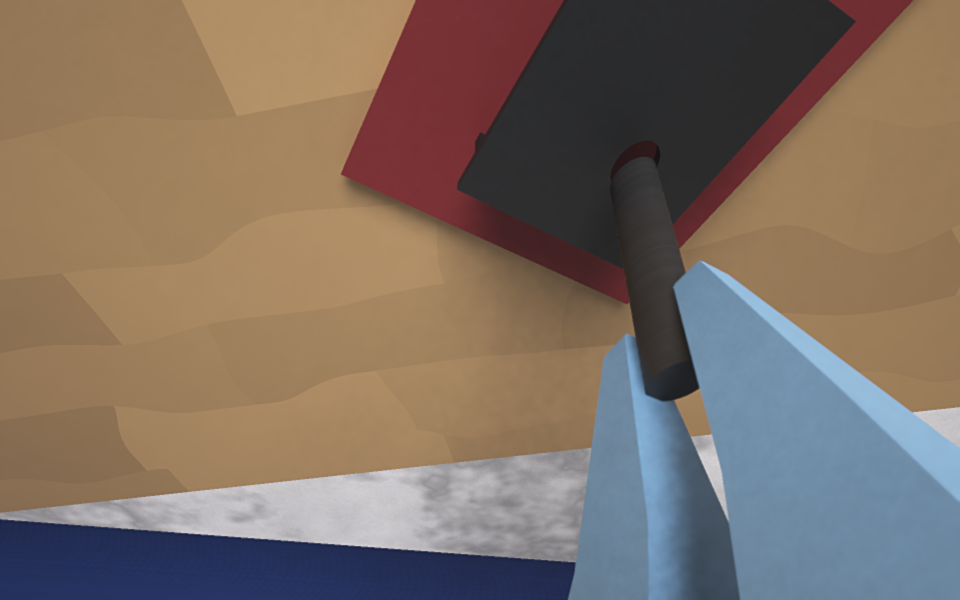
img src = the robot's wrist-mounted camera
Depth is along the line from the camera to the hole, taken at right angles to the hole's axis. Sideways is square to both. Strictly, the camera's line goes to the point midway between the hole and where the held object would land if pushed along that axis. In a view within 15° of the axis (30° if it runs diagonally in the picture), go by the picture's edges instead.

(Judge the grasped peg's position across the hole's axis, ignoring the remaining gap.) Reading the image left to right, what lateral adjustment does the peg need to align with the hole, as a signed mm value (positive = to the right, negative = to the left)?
+1 mm
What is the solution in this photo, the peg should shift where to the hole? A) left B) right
B
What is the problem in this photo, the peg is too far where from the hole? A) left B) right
A
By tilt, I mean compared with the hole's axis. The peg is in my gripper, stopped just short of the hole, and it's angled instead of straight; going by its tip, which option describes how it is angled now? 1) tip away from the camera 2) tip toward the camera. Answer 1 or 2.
2
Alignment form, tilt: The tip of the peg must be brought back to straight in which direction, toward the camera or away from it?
The tip must be brought back 4° away from the camera.
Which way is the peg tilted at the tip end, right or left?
Right
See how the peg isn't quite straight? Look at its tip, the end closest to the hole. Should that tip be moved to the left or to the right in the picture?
Left
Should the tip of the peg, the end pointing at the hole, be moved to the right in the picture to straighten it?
No
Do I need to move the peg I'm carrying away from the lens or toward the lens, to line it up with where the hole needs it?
I need to move it away from the lens.
